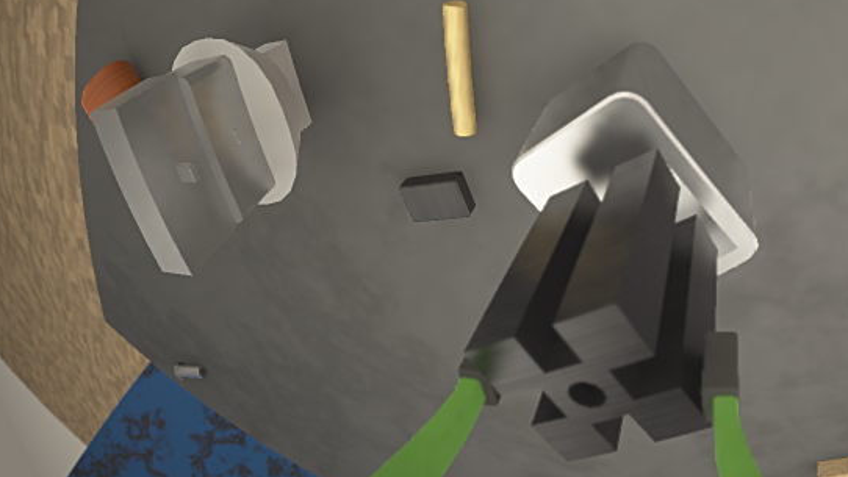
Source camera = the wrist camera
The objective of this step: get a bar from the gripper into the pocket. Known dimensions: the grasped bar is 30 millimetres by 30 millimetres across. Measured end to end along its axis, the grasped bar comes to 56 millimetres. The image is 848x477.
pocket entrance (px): (654, 236)
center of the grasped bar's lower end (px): (633, 223)
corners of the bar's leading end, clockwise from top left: (549, 196), (657, 147), (717, 249), (613, 289)
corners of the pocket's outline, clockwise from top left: (570, 221), (667, 163), (738, 248), (644, 296)
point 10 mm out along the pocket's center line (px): (652, 259)
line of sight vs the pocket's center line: 37°
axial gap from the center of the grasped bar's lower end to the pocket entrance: 10.1 mm
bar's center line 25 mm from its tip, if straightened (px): (622, 293)
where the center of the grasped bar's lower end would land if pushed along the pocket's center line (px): (637, 200)

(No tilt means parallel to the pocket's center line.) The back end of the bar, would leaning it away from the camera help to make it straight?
Yes

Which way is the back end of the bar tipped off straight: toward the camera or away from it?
The back end is tipped toward the camera.

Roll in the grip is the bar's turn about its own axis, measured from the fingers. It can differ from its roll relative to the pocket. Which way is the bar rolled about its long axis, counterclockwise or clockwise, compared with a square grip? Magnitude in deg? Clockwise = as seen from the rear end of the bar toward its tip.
26° counterclockwise

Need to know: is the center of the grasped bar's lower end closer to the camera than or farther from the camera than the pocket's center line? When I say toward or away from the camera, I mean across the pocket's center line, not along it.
closer

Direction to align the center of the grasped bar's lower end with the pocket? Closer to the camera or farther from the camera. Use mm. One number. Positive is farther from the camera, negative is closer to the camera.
10.3

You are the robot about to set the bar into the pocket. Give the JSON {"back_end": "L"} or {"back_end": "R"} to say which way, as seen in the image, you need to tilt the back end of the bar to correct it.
{"back_end": "R"}

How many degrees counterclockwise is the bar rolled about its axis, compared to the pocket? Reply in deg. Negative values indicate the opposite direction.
-8

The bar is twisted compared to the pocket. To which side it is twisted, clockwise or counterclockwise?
Clockwise
